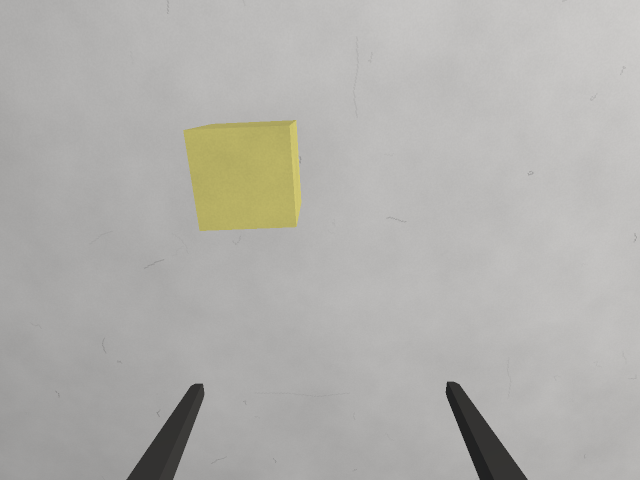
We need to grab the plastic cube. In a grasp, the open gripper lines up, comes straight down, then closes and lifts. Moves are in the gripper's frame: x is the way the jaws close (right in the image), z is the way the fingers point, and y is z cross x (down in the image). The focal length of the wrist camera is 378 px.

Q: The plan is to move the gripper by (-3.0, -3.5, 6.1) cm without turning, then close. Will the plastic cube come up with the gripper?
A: No
